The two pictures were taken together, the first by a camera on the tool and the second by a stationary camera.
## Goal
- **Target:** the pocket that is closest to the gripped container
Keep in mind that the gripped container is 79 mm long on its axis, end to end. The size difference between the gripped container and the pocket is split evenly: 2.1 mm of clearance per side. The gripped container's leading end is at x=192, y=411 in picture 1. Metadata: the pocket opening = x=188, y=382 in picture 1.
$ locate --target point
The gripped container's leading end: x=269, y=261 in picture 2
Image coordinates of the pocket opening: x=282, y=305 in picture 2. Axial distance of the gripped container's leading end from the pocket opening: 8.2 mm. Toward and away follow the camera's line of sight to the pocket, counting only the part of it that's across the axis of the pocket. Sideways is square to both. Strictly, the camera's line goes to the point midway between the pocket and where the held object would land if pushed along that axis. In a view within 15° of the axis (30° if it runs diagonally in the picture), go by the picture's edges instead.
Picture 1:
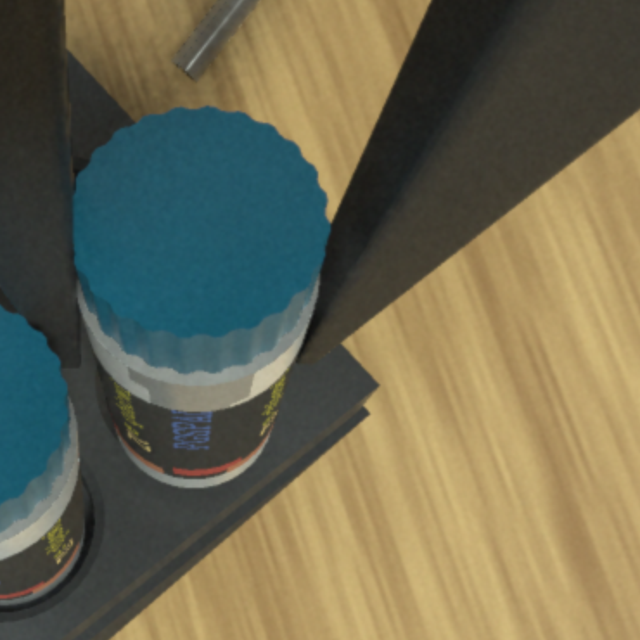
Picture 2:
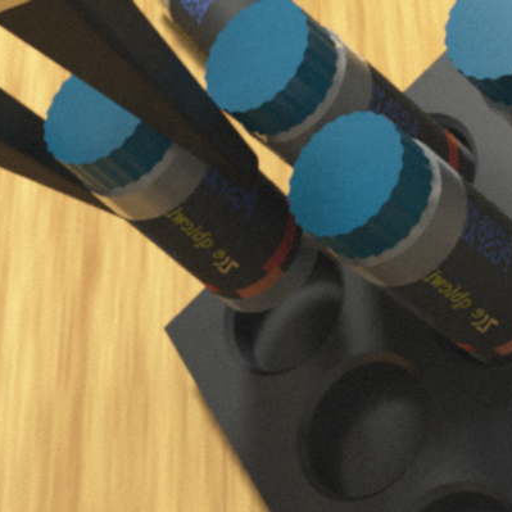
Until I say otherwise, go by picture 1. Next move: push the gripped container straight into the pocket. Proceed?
Not yet. Swing the gripped container's back end 4° right and 4° away from the camera, pivoting on its leading end. Shift the gripped container 2.4 mm left and 9.0 mm away from the camera. Then slide it straight in.
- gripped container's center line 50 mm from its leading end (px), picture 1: x=195, y=314
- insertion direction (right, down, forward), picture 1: [-0.04, 0.38, 0.93]
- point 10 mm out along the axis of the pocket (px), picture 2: x=260, y=291
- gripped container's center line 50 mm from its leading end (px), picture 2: x=165, y=169
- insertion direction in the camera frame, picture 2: [0.56, 0.35, 0.75]
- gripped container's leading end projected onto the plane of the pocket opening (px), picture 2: x=287, y=273
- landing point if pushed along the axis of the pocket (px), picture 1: x=188, y=424
